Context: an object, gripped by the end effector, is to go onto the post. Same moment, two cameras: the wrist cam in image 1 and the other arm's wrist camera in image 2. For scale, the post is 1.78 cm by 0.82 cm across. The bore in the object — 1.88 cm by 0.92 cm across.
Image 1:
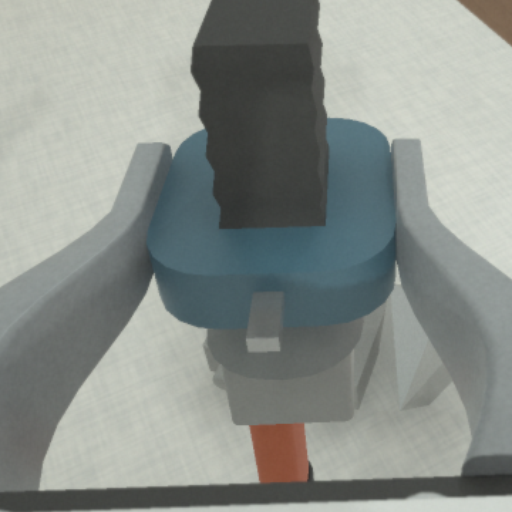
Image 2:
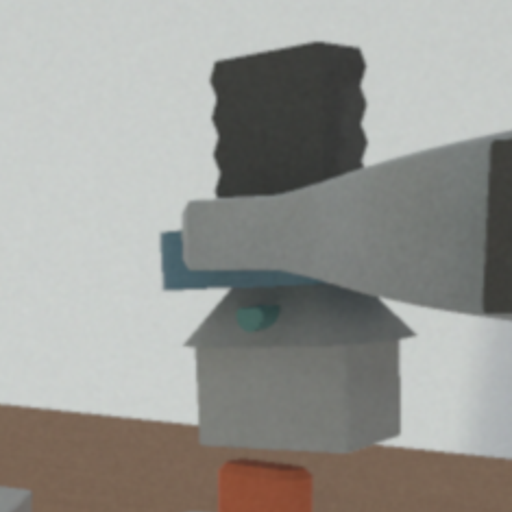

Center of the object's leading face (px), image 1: [298, 356]
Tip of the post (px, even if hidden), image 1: [268, 356]
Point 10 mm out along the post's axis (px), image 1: [263, 318]
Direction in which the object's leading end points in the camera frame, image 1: [0.00, 0.81, 0.59]
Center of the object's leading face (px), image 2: [299, 440]
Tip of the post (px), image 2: [264, 464]
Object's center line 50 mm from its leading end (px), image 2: [289, 139]
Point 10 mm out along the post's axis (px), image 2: [265, 406]
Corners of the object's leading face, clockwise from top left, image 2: [196, 445], [257, 428], [404, 434], [347, 453]
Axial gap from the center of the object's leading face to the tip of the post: 4 mm
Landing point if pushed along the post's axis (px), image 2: [298, 461]
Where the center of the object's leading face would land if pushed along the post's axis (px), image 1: [299, 369]
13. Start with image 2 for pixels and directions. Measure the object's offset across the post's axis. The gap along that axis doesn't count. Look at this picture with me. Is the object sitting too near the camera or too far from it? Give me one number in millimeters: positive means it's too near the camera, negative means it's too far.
-3 mm
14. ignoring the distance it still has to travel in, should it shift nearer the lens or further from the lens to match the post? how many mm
nearer the lens, 3 mm
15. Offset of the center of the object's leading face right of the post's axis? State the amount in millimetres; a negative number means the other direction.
6
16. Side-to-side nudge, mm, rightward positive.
-6 mm
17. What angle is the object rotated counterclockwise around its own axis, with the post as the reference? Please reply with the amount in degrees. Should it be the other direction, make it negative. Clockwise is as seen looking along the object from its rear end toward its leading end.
4
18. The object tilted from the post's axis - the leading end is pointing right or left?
Right
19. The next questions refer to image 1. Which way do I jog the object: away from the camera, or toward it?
away
